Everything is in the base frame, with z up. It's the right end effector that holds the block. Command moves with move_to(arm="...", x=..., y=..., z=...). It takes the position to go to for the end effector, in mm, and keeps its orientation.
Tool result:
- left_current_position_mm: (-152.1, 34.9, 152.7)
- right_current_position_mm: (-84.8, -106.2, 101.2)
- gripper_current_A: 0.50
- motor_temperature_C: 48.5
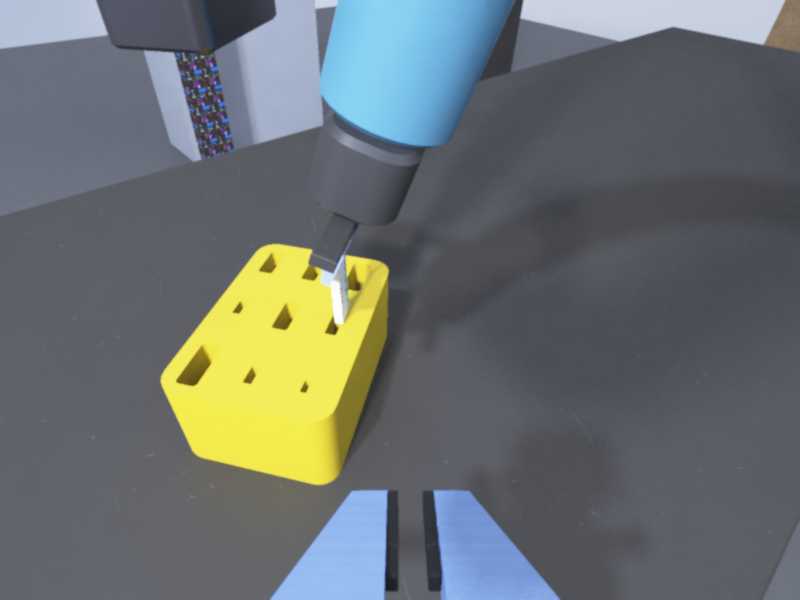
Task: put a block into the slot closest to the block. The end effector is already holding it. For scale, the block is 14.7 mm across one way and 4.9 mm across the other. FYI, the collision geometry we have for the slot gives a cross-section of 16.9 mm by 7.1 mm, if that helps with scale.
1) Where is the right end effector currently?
(-84.8, -106.2, 101.2)

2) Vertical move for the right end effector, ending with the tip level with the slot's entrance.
move_to(arm="right", x=-84.8, y=-106.2, z=100.6)
